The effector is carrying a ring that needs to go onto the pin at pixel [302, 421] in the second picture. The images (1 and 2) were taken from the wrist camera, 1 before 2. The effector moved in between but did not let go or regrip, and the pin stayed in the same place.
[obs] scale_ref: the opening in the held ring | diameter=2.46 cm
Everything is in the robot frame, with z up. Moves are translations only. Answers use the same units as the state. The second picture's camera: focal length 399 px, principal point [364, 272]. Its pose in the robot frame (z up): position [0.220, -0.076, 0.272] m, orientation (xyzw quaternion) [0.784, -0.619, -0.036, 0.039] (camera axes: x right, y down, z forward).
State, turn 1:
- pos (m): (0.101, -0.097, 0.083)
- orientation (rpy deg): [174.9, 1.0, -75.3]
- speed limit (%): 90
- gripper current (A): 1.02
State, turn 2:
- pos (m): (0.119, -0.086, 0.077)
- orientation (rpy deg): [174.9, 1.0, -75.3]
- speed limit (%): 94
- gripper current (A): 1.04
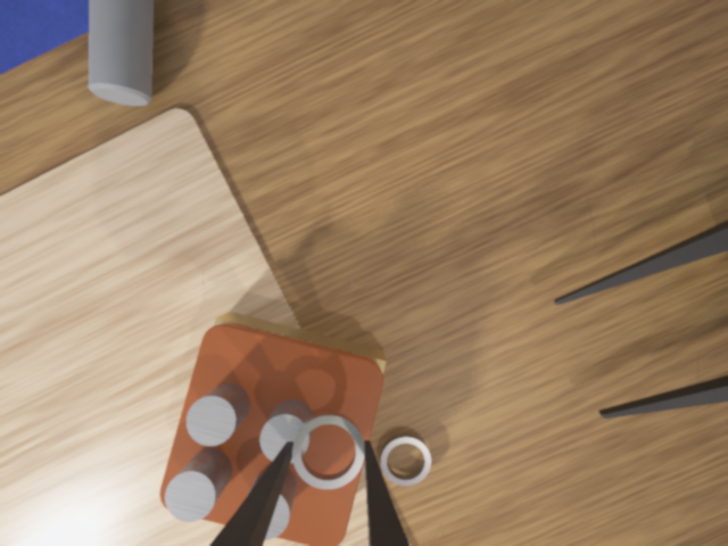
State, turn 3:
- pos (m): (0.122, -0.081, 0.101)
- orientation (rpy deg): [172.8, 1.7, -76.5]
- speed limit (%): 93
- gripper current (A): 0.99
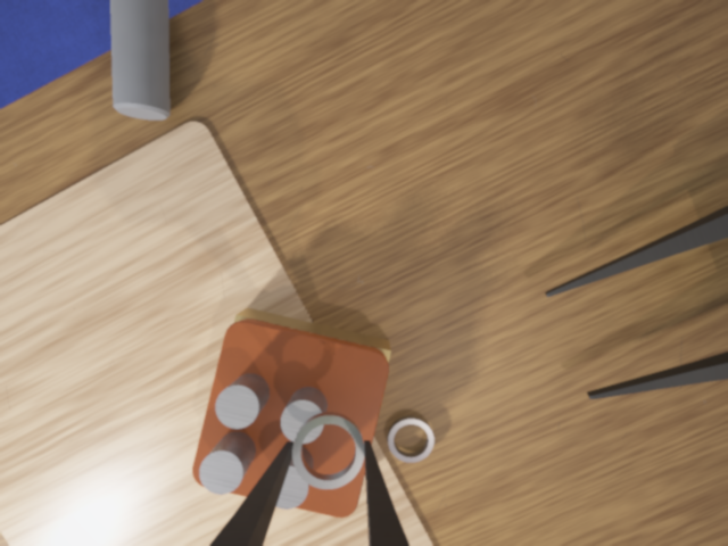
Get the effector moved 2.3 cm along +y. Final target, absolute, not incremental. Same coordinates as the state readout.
(0.122, -0.058, 0.101)
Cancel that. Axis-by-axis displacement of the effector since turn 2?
(0.003, 0.005, 0.024)
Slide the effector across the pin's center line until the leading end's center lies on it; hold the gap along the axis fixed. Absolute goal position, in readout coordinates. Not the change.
(0.120, -0.065, 0.101)
